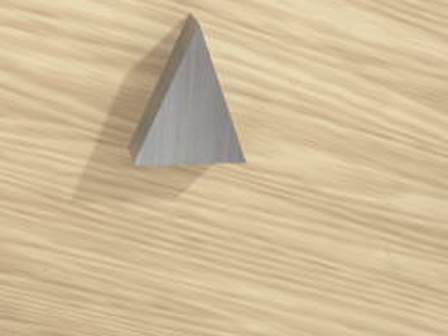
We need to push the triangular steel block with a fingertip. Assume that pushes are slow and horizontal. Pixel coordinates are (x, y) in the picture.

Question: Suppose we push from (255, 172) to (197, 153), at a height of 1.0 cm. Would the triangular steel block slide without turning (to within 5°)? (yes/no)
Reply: yes
